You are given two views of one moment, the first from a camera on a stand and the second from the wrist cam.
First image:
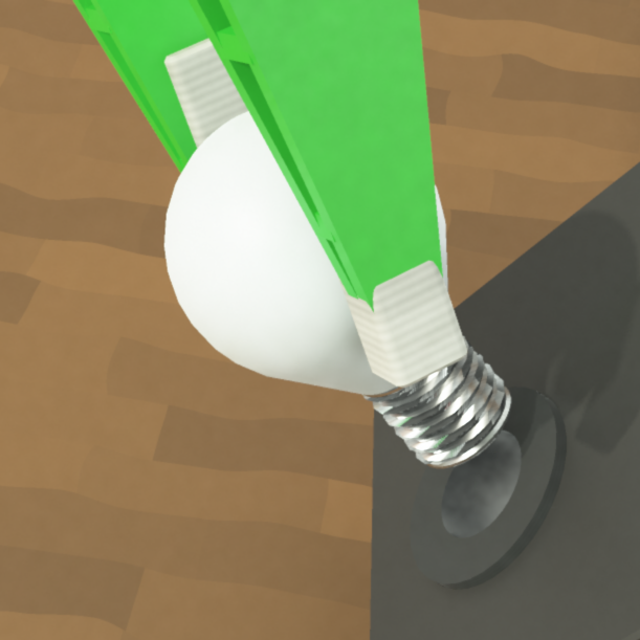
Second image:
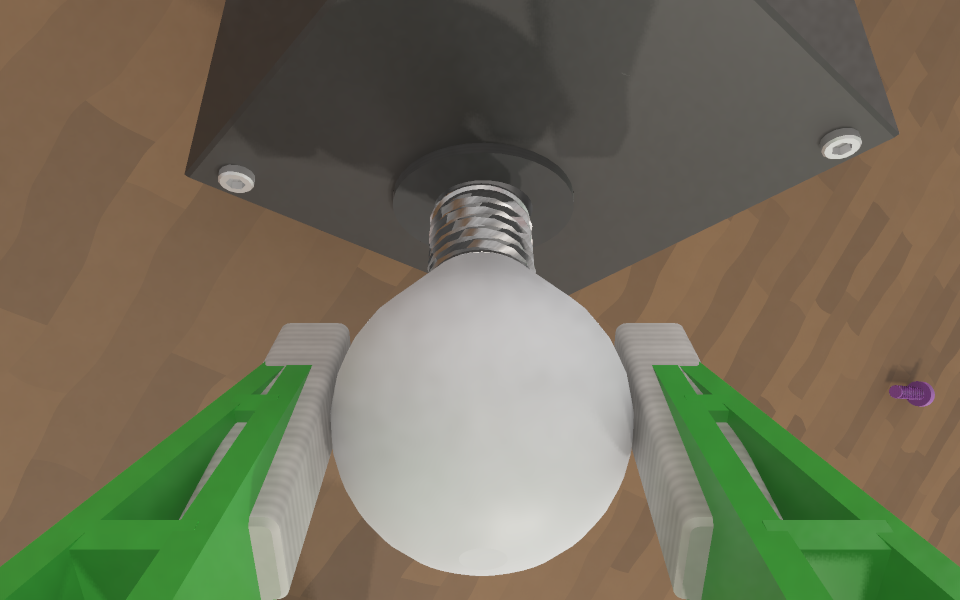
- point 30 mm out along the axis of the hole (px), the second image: (483, 405)
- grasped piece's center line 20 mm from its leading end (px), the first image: (369, 315)
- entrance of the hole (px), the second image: (483, 209)

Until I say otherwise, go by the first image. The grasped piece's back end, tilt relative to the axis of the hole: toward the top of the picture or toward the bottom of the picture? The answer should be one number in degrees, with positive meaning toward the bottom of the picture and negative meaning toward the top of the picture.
-16.6

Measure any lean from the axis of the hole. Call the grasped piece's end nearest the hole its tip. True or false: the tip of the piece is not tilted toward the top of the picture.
True
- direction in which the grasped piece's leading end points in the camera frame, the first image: [0.60, 0.66, 0.46]

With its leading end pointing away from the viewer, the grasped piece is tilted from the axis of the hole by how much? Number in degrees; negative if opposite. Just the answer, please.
+0.7
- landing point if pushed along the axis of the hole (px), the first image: (499, 446)
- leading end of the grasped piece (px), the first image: (467, 428)
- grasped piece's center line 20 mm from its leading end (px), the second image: (481, 330)
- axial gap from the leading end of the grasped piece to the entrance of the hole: 5.3 mm
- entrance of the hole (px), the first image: (480, 483)
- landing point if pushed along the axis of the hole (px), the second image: (480, 189)
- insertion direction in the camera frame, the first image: [0.77, 0.43, 0.46]
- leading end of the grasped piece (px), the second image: (480, 221)
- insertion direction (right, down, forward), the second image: [0.00, -0.88, 0.47]

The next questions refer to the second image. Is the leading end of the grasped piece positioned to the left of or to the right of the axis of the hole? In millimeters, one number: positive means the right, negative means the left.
-0.4

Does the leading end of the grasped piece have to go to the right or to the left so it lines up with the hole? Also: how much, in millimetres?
right, 0.4 mm
